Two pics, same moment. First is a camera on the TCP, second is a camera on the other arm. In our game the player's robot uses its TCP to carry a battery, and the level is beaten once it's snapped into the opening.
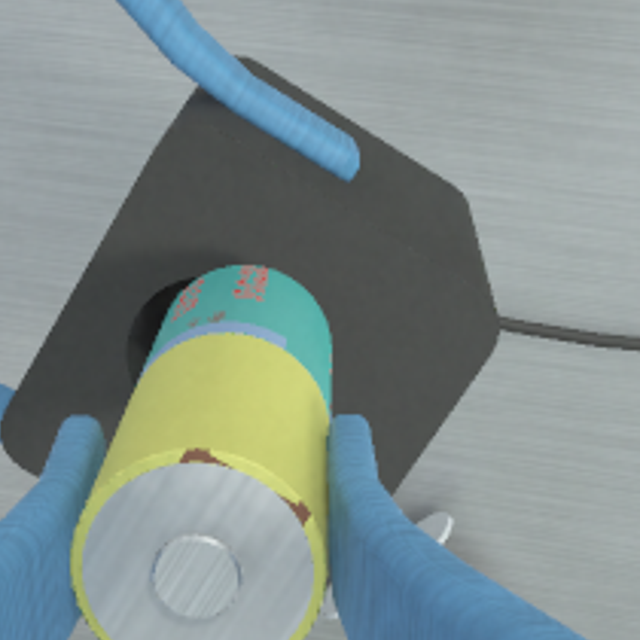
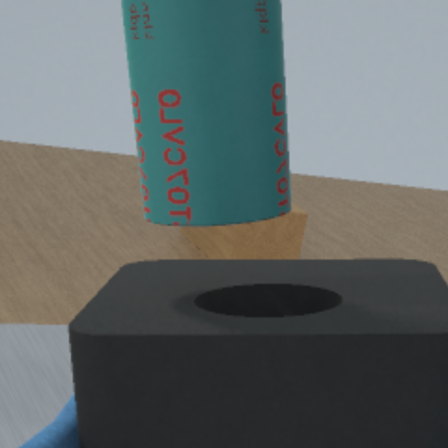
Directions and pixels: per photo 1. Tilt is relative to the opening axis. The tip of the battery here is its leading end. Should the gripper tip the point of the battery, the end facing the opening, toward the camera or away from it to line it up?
Toward the camera
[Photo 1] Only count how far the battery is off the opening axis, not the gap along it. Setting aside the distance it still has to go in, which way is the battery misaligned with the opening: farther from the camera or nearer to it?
Nearer
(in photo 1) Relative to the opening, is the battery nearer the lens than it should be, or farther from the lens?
Nearer
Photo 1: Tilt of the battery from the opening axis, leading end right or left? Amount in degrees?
0 degrees
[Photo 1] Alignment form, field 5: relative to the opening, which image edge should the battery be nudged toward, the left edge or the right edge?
Left edge
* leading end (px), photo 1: (245, 349)
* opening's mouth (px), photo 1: (208, 357)
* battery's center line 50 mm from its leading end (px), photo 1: (215, 489)
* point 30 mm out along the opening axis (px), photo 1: (183, 437)
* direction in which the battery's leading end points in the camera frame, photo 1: [0.06, -0.36, 0.93]
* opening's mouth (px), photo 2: (268, 299)
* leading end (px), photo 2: (218, 215)
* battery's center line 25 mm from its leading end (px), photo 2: (203, 24)
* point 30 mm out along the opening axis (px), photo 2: (264, 77)
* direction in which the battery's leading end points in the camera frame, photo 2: [0.05, 0.93, 0.37]
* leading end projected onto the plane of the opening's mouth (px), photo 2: (221, 295)
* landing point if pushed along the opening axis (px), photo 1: (252, 322)
